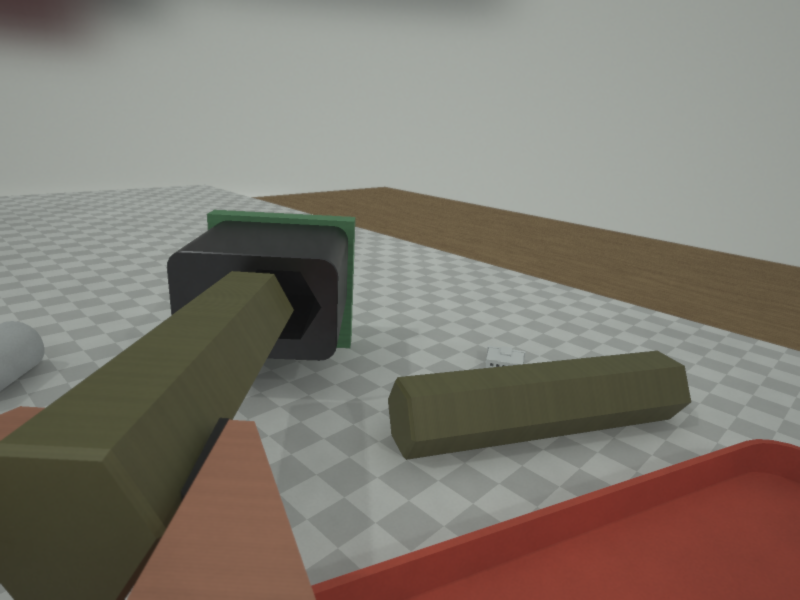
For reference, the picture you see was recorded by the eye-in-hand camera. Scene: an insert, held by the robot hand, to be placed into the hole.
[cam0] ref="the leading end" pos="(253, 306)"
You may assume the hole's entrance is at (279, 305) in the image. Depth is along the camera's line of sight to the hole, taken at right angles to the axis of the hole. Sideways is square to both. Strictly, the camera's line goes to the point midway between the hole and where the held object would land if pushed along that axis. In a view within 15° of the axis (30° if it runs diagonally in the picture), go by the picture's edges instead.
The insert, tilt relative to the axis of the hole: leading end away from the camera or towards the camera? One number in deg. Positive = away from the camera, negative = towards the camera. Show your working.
Leading end at (253, 306)
50 mm back along its center line: (213, 352)
If it were straight, that would be at (211, 368)
The difference has a component of 14.8 px towards the camera
At about 3.13 px/mm, that's 14.8 / 3.13 = 4.7 mm
Its tail end leans asin(4.7 / 50) = 5° that way, so its leading end points away from the camera
=> +5
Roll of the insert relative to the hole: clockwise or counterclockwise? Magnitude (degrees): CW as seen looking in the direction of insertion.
1° clockwise
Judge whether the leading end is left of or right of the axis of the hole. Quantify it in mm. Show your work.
Leading end at (253, 306), hole at (279, 305)
Gap along the axis ≈ 12.0 mm
Pushed straight in, it lands at (260, 295)
Its miss has a component of 21.0 px left
Scale that way ≈ 2.58 px/mm
Offset = 21.0 / 2.58 = 8.1 mm
=> 8.1 mm left
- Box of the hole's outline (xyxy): [239, 269, 318, 339]
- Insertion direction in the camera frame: [-0.01, -0.35, 0.94]
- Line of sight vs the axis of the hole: 23°
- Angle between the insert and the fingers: 7°
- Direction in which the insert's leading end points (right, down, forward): [-0.03, -0.25, 0.97]
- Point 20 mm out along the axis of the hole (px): (268, 324)
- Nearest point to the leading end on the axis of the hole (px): (273, 316)
